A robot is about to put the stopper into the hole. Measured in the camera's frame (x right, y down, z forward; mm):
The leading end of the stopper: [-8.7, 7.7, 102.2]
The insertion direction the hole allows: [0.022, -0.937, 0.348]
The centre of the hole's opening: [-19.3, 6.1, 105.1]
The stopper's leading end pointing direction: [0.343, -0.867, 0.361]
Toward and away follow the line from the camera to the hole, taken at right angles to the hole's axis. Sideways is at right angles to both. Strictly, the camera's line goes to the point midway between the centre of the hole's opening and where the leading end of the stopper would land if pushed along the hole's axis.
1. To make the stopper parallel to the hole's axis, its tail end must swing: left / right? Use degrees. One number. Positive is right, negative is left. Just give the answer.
+19
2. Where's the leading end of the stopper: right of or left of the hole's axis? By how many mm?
Right, 10.2 mm
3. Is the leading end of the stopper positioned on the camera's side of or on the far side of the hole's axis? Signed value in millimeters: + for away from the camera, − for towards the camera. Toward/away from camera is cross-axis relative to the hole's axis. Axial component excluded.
-3.7
